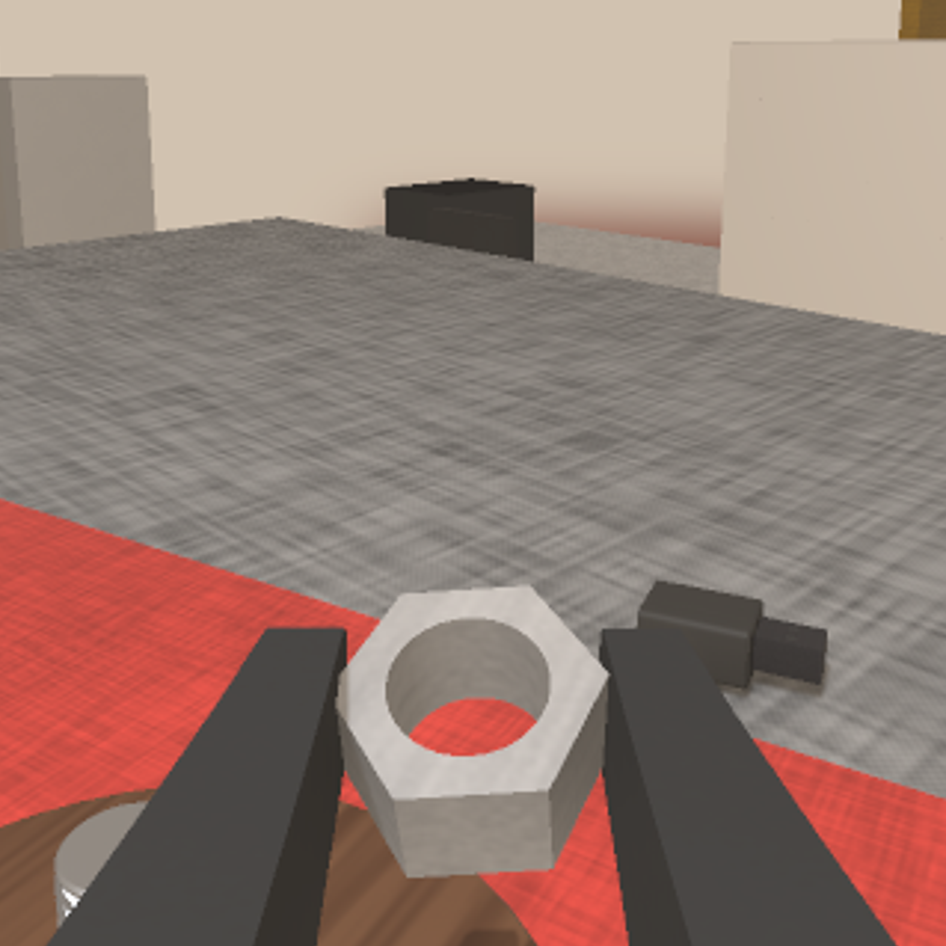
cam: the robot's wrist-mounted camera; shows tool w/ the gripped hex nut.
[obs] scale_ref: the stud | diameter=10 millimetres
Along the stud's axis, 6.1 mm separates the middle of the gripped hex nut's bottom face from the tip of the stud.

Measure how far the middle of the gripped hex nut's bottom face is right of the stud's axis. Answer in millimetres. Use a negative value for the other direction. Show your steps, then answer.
Lower end at (476, 763), stud at (126, 845)
Gap along the axis ≈ 6.1 mm
Pushed straight on, it lands at (476, 840)
Its miss has a component of 350.6 px right
Scale that way ≈ 14.42 px/mm
Offset = 350.6 / 14.42 = 24.3 mm
=> +24.3

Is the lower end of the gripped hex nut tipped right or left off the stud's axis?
right

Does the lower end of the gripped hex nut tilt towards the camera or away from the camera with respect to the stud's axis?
away
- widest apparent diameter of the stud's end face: 146 px
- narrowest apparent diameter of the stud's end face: 89 px
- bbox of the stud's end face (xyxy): [54, 800, 196, 895]
